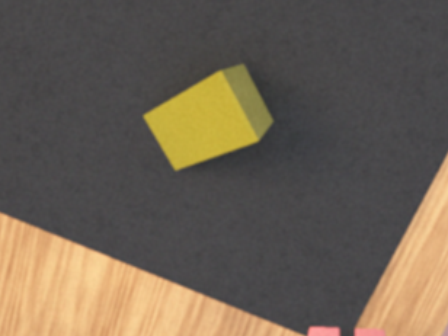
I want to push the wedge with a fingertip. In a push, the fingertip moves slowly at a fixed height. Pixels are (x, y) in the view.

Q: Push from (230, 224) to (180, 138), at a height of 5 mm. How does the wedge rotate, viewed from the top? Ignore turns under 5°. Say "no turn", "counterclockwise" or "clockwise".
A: clockwise
